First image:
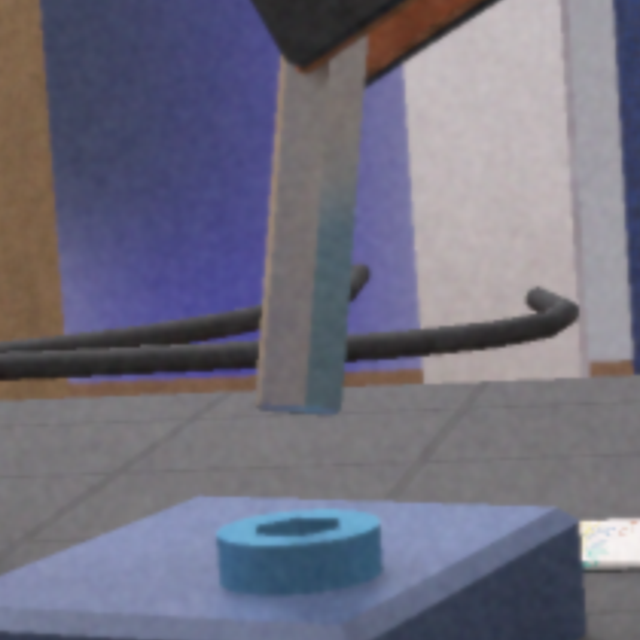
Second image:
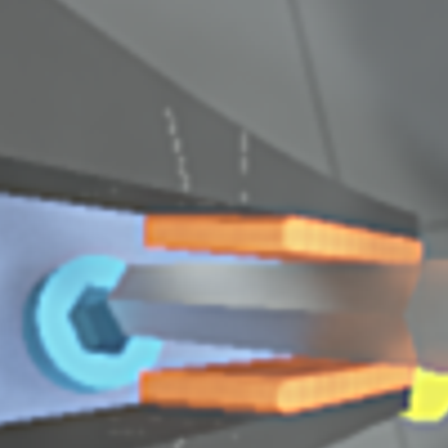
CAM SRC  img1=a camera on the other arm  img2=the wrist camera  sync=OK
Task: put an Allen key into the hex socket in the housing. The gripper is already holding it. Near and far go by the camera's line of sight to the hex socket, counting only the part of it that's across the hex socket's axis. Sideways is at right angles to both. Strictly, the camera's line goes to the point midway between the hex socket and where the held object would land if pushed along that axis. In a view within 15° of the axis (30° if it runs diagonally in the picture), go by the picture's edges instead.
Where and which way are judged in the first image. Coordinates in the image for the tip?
(297,413)
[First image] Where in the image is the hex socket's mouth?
(298,526)
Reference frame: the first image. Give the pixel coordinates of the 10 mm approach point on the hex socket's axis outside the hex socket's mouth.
(291,432)
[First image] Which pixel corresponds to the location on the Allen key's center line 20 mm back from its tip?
(311,223)
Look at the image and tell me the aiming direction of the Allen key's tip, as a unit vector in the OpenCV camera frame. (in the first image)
[-0.06, 0.99, -0.12]
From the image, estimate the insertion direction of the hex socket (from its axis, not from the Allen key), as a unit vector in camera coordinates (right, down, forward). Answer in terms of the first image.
[0.06, 0.99, 0.09]
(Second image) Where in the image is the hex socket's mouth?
(103,320)
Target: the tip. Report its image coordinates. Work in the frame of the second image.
(143,300)
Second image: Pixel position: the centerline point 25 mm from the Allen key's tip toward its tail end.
(250,305)
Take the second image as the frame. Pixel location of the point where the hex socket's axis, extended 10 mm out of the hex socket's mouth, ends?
(141,304)
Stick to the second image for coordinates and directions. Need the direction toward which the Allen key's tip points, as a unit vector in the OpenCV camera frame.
[-0.60, -0.02, 0.80]
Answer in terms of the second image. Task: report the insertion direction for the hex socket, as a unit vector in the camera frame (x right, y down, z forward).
[-0.64, 0.21, 0.74]
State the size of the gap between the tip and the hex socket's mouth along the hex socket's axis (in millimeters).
12.1 mm
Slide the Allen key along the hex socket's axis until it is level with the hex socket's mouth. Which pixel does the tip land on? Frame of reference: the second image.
(97,319)
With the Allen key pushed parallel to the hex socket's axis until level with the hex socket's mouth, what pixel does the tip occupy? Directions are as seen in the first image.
(305,527)
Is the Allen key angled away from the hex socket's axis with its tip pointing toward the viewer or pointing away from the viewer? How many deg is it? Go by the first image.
Toward, 11°
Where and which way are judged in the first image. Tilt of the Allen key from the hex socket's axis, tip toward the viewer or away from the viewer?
Toward
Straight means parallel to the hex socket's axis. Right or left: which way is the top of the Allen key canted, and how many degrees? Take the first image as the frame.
Right, 8 degrees
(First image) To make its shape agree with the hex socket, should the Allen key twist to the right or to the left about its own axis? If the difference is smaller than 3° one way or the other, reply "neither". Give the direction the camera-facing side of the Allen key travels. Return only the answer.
Left
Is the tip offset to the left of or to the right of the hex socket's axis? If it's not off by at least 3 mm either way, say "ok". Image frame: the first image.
ok
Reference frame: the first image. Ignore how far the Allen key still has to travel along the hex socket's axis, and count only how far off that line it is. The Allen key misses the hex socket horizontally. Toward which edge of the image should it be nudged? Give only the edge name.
left
